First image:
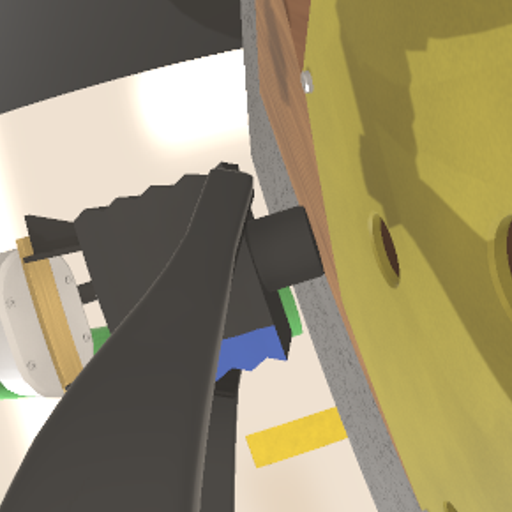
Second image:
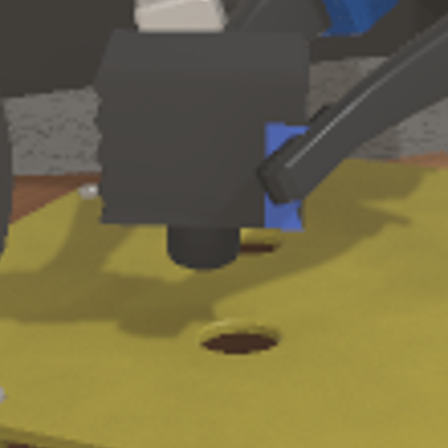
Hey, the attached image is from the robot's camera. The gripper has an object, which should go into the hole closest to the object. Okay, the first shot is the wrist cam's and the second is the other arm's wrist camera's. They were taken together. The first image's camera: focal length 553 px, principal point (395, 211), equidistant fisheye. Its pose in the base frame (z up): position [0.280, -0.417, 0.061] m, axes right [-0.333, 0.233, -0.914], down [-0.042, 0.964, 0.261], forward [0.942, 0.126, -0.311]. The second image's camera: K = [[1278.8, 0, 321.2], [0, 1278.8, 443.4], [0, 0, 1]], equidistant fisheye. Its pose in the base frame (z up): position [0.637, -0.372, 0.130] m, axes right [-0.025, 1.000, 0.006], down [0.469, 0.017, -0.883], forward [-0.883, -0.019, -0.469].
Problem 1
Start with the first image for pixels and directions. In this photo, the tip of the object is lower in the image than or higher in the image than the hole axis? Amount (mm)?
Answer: Higher, 6.3 mm

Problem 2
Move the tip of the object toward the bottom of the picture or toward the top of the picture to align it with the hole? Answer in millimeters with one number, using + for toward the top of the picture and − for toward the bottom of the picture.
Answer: -6.3

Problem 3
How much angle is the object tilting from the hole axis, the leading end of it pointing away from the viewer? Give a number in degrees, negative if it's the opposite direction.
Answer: -12

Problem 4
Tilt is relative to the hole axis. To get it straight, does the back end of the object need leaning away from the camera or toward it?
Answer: Toward the camera

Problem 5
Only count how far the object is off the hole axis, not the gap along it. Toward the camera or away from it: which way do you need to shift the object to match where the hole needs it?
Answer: Away

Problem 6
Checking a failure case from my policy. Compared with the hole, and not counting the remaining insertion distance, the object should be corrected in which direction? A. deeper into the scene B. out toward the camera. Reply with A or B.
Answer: A

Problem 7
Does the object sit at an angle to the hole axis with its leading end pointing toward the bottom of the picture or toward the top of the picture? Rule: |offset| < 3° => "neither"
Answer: neither
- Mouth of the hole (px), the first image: (383, 250)
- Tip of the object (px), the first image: (313, 239)
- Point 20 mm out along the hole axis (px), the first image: (298, 275)
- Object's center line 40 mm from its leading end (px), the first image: (137, 294)
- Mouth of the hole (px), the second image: (239, 336)
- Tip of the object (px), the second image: (203, 251)
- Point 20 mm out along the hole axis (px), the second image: (237, 243)
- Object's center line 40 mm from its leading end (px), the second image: (204, 72)
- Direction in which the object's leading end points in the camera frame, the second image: [-0.05, 0.76, 0.64]
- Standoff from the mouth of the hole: 15.8 mm
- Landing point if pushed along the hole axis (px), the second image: (205, 322)
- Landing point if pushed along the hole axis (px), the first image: (385, 219)

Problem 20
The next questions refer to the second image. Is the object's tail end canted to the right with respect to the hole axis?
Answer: Yes

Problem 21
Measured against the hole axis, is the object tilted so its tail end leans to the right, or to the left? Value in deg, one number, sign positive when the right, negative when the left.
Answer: +2

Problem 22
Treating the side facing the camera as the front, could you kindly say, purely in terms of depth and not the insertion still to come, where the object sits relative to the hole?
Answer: Behind it
